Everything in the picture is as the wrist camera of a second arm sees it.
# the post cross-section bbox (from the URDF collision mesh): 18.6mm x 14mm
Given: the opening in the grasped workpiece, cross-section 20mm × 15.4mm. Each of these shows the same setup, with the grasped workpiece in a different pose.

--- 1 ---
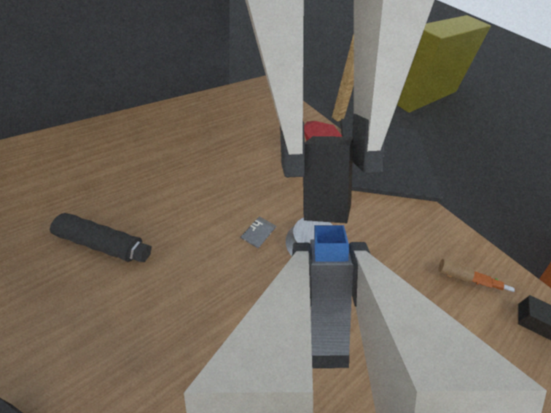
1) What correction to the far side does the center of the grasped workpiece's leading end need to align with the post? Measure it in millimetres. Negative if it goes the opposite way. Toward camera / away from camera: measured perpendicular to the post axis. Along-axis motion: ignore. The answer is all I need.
-4.8
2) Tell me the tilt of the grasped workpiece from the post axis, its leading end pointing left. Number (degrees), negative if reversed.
0
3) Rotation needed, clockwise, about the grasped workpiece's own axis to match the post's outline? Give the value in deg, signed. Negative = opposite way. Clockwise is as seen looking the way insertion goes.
-11
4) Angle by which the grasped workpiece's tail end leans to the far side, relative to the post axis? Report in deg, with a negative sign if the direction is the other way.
3
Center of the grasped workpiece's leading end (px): (328, 212)
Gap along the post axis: 8.4 mm

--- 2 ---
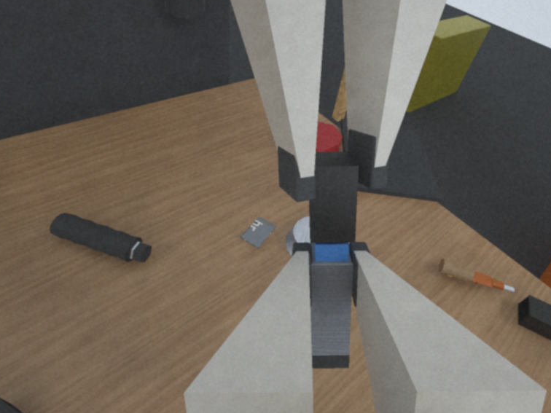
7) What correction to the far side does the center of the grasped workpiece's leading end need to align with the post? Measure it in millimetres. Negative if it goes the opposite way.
0.2
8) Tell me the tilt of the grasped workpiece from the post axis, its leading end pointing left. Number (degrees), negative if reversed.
0
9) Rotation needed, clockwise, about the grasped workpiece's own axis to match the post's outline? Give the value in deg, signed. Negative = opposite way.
0
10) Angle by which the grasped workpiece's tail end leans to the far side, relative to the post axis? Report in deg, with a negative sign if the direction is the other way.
0
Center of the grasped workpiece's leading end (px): (330, 230)
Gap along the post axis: 2.2 mm

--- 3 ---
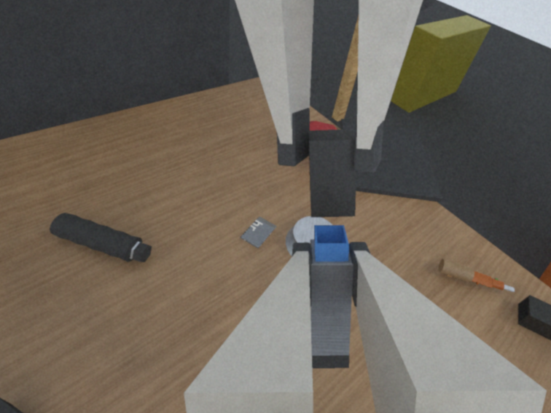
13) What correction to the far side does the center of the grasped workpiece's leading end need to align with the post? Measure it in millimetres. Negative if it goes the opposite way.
-6.3
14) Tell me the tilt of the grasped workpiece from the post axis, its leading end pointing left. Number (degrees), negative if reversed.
-1
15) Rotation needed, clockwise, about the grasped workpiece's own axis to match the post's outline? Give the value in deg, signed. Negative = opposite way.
0
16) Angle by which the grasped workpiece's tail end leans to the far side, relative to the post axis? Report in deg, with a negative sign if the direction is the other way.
0
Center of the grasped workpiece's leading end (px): (331, 206)
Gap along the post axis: 10.7 mm

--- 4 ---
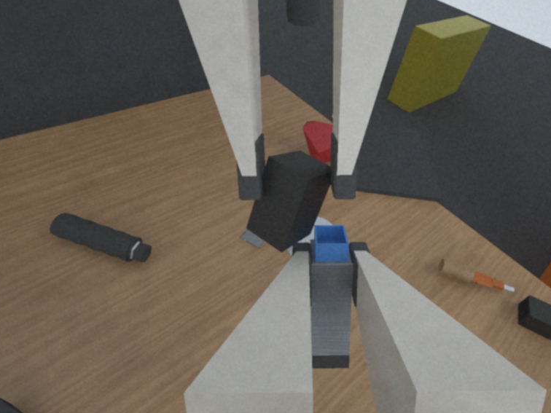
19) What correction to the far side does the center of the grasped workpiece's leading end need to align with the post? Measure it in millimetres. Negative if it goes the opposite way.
5.7
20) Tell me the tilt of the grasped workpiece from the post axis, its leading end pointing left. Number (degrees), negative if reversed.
19
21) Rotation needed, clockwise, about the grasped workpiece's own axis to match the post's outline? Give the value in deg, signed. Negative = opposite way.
-31
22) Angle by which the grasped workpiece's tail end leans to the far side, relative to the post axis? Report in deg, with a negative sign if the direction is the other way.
-4
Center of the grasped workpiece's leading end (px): (279, 231)
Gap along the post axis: 4.3 mm

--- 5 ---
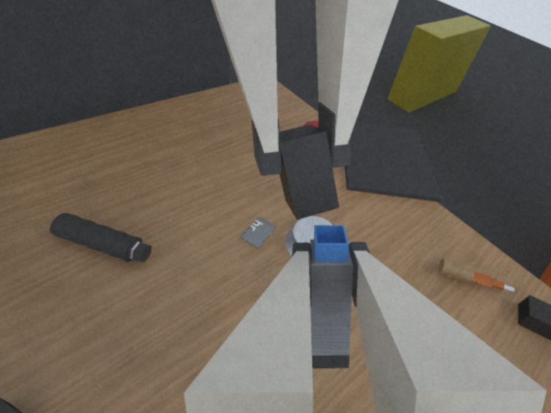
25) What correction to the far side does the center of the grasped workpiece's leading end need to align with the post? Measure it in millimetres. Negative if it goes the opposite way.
-3.3
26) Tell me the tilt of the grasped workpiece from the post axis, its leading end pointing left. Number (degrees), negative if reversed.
-10
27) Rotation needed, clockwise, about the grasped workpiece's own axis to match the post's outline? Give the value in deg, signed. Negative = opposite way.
15
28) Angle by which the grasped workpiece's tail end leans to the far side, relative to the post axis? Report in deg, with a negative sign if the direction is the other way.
-1
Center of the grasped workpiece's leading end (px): (310, 204)
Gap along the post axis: 12.8 mm

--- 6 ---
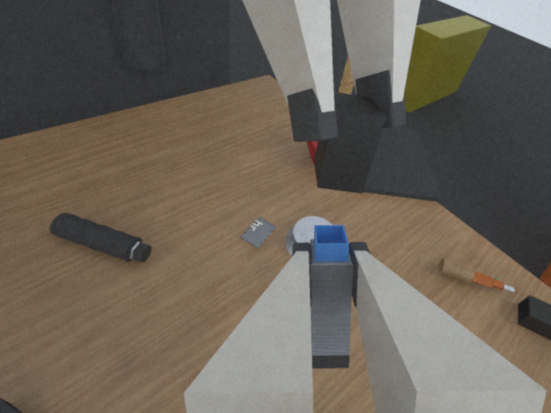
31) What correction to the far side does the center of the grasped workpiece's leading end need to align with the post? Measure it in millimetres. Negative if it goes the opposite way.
-4.1
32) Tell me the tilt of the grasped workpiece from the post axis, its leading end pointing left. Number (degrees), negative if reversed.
12
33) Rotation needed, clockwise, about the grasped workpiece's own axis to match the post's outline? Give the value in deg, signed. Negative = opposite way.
3
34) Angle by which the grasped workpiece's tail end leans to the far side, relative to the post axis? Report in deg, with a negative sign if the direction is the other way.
-11
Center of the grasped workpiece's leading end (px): (336, 176)
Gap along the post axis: 25.6 mm

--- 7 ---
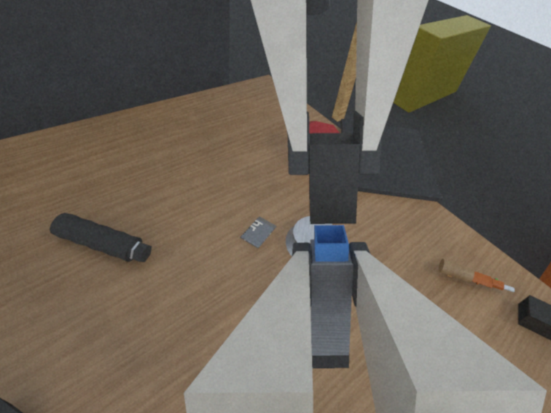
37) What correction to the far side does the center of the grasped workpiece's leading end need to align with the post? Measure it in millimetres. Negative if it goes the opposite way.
0.0
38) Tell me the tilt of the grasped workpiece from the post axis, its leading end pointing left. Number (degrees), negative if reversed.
0
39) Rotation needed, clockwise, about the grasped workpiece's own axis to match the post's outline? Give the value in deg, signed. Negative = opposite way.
0
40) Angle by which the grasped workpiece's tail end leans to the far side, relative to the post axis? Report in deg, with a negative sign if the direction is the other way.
0
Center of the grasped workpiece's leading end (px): (330, 212)
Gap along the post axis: 10.5 mm

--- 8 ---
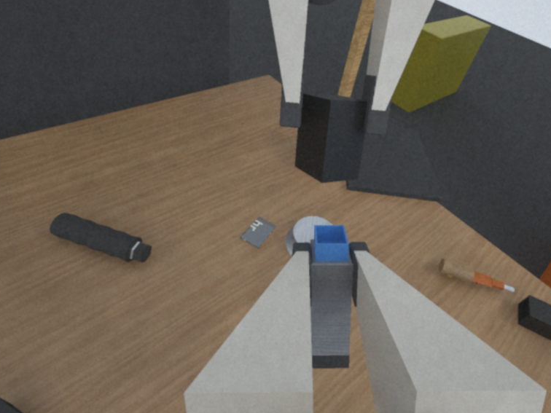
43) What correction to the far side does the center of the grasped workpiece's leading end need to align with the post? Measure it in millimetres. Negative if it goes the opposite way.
-8.1
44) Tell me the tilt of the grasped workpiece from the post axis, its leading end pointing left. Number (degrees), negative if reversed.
6
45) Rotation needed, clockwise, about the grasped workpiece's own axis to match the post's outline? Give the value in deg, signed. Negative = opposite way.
30
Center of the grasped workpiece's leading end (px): (325, 173)
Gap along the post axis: 26.0 mm
